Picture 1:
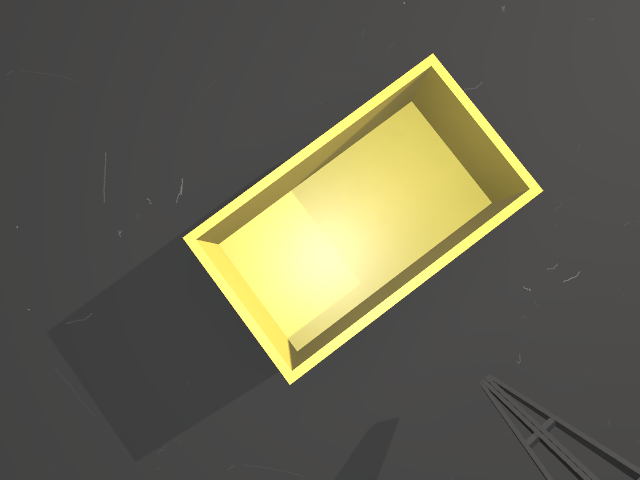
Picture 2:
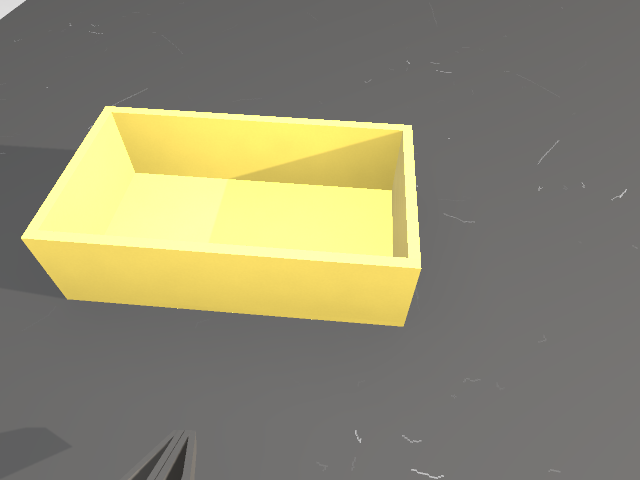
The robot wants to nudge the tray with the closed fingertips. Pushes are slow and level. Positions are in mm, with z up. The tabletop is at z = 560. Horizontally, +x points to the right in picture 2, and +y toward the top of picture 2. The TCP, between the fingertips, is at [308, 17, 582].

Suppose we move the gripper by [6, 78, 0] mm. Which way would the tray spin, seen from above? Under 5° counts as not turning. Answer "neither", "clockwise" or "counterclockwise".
neither

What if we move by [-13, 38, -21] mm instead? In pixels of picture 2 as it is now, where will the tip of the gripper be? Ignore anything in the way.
[181, 349]

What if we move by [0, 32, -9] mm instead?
[208, 349]
